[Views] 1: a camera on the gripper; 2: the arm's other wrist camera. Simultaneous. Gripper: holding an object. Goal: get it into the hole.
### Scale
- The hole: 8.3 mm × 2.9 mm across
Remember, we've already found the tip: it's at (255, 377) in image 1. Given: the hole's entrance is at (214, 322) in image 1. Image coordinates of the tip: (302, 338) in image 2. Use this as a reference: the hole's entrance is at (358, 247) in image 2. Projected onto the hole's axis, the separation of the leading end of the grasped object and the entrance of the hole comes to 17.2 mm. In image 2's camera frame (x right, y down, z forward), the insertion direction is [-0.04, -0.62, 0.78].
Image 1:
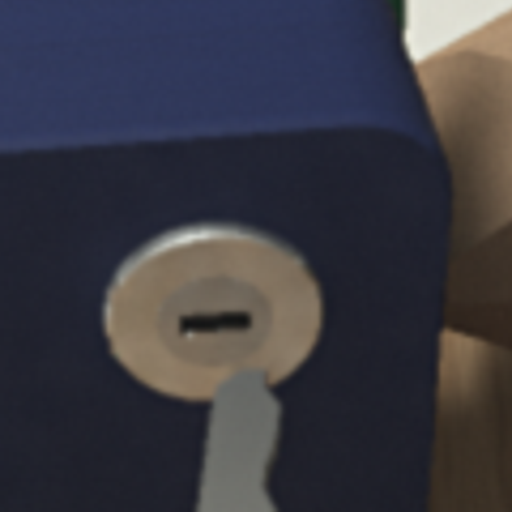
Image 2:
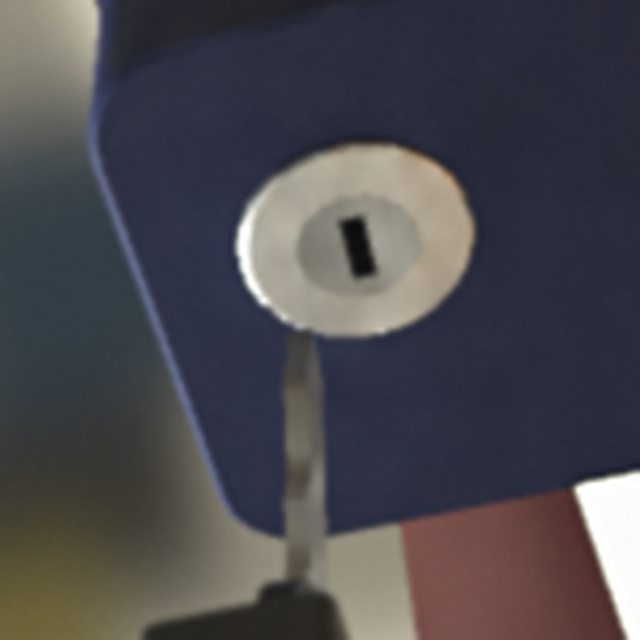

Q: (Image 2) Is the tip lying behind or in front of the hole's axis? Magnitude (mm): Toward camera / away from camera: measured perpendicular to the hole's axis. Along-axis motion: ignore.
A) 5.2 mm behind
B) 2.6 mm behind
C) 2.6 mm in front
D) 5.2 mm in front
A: C
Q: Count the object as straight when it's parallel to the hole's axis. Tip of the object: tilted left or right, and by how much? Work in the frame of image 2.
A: Right by 5°
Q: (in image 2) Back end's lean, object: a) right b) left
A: b
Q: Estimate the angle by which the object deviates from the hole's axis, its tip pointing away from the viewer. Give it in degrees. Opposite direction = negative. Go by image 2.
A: -9
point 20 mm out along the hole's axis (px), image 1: (228, 445)
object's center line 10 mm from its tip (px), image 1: (248, 439)
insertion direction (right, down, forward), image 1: [-0.04, -0.62, 0.78]
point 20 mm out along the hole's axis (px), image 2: (379, 366)
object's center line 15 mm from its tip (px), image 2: (303, 461)
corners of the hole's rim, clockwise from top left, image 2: (337, 220), (364, 213), (378, 274), (352, 280)
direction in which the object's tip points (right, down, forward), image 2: [0.02, -0.74, 0.67]
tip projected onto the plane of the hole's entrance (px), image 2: (290, 238)
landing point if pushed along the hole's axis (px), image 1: (241, 274)
